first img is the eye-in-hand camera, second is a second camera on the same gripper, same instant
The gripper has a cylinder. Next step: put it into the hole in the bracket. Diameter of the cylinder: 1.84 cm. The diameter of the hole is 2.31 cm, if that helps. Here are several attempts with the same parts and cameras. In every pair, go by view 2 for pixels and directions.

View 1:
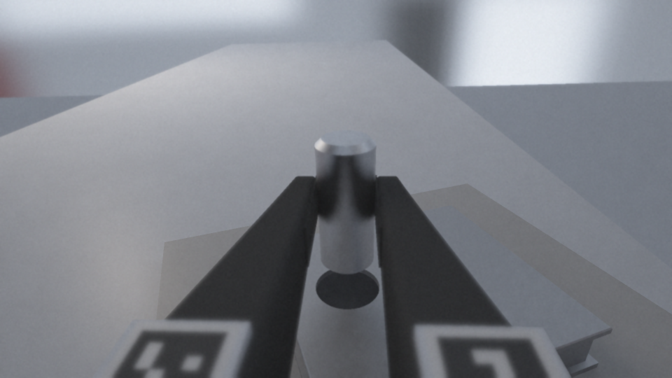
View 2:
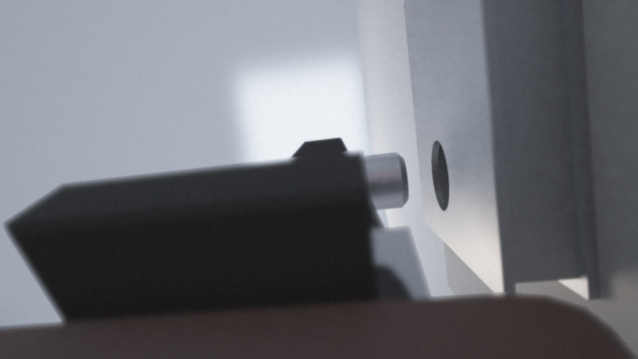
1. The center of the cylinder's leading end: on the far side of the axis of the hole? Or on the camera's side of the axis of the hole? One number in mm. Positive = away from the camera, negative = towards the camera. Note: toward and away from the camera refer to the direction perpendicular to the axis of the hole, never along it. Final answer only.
0.0
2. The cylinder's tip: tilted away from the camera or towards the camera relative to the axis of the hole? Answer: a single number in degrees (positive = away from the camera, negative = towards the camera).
0.0
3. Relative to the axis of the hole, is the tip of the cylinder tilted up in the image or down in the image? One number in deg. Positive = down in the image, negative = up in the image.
0.0
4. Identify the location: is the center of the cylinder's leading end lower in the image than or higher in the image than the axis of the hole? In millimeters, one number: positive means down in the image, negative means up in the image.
0.0
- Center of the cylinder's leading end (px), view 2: (404, 179)
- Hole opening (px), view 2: (439, 175)
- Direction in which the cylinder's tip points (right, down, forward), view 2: [0.99, -0.10, -0.11]

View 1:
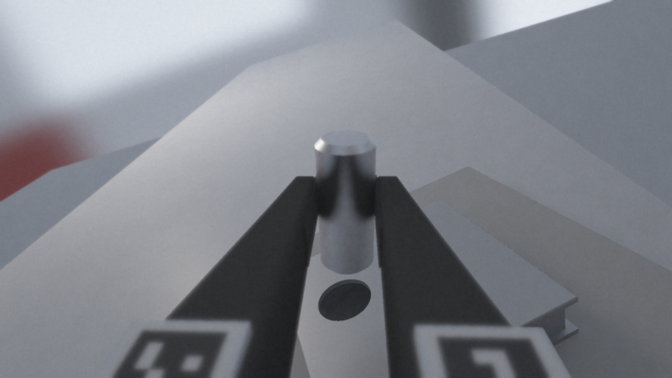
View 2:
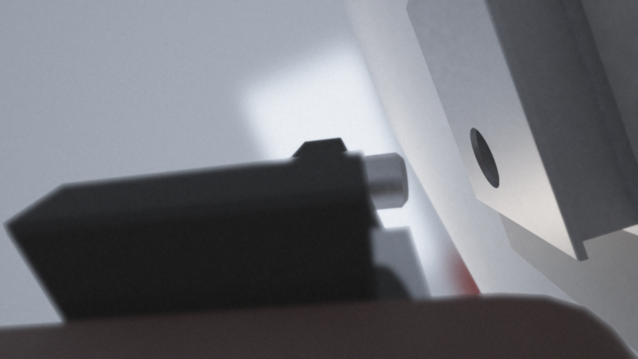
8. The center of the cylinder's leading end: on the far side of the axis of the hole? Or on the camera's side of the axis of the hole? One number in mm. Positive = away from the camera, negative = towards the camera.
-15.9
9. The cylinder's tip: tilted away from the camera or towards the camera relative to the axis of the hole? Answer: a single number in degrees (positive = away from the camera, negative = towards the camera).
5.7
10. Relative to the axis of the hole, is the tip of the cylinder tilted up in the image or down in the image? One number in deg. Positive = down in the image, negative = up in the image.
14.5
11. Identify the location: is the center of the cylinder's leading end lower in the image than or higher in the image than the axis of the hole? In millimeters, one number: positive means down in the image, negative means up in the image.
-2.4
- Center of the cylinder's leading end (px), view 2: (404, 179)
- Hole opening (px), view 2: (484, 158)
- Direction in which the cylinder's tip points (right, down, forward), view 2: [0.99, -0.10, -0.11]

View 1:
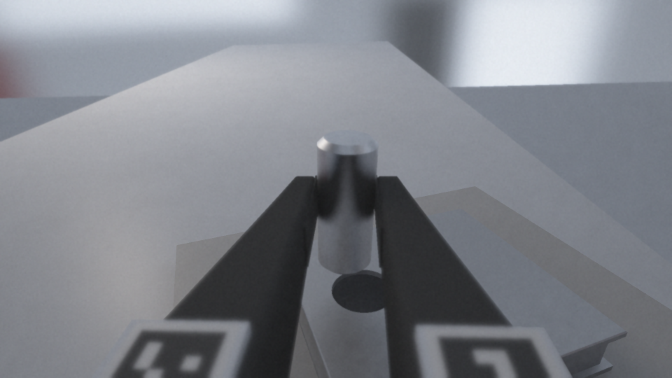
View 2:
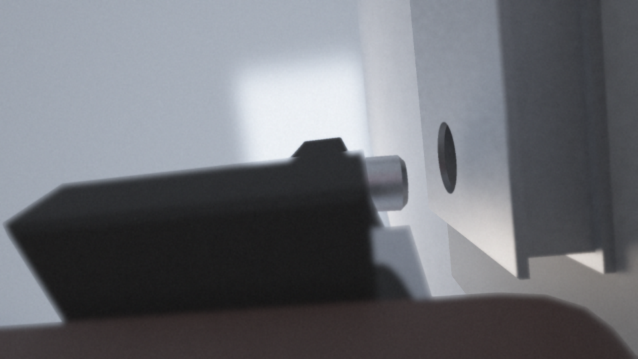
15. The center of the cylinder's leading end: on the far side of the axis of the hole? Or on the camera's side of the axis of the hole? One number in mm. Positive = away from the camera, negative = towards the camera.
2.0
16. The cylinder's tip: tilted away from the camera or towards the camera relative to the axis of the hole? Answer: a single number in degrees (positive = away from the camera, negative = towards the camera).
0.6
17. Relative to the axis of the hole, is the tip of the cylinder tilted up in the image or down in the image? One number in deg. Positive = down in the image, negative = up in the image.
2.2
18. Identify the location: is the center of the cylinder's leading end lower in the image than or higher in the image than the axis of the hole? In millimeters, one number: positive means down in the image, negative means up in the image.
6.4
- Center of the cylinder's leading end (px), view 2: (404, 182)
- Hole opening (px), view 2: (446, 158)
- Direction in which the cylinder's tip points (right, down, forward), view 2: [0.99, -0.07, -0.10]

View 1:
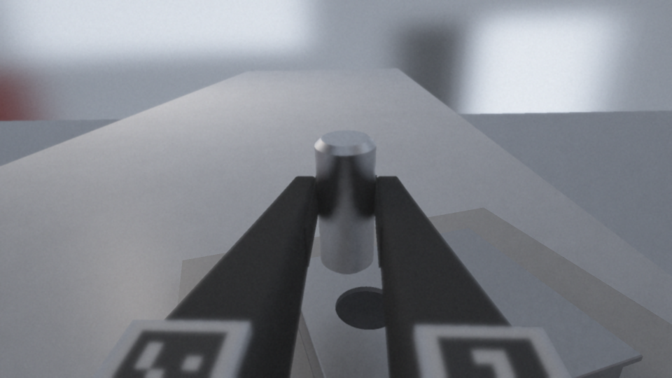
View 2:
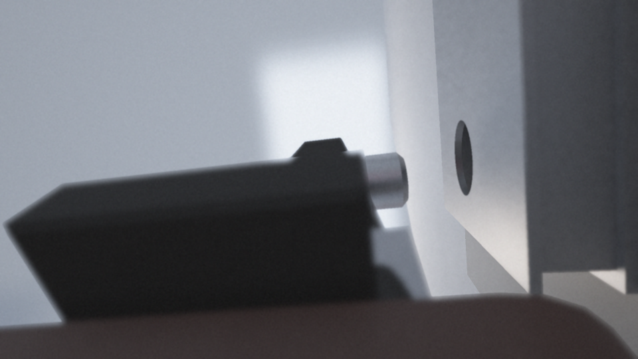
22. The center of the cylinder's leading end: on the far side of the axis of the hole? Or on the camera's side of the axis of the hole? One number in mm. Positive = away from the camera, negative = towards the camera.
5.6
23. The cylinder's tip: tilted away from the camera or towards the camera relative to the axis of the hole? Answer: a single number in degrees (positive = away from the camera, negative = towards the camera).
3.8
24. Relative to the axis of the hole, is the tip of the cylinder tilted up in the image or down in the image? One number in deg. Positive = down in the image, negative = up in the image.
-1.8
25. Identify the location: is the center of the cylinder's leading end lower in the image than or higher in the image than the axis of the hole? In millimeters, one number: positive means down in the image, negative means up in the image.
5.2
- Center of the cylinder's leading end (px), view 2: (404, 179)
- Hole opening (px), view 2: (462, 158)
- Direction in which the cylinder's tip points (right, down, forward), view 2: [0.99, -0.11, -0.10]

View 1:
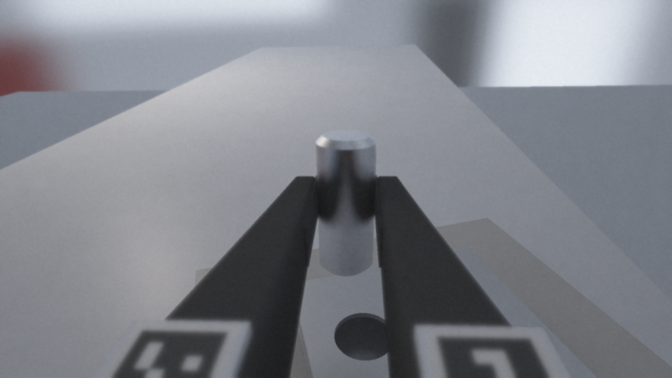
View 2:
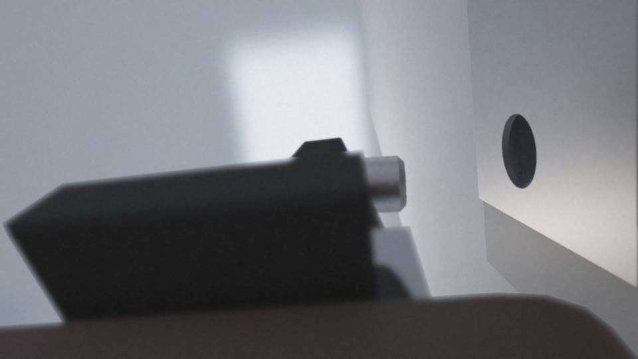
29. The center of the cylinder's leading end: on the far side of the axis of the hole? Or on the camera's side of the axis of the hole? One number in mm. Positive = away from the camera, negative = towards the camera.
2.0
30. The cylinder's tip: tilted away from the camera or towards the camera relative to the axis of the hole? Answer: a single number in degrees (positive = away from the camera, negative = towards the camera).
-4.4
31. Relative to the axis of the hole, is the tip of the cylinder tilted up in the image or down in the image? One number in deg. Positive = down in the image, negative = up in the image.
3.1
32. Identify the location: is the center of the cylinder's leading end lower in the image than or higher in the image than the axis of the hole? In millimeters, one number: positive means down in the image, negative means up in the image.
6.2
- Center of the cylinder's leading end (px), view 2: (404, 183)
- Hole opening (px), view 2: (517, 151)
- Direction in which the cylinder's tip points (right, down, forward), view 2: [0.98, -0.05, -0.18]

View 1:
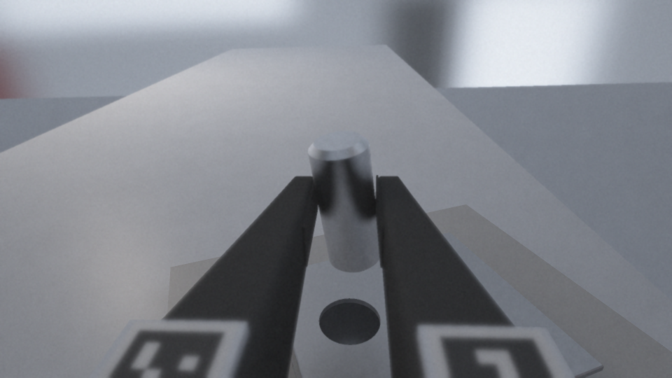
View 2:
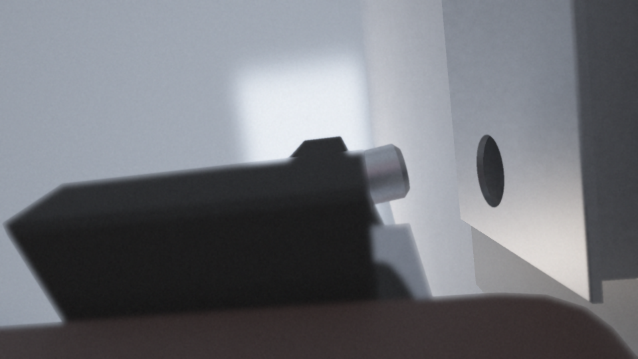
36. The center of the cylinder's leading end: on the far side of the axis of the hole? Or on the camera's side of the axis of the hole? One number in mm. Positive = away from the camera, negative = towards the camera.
1.9
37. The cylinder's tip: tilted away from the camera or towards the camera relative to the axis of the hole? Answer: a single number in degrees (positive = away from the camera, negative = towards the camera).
0.3
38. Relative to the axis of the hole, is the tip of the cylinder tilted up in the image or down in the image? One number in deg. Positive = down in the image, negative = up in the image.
-7.5
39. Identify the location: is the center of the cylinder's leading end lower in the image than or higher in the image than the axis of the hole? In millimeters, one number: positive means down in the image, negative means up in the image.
-3.5
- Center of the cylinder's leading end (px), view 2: (403, 169)
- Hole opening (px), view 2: (489, 171)
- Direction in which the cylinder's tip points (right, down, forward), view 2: [0.97, -0.23, -0.10]
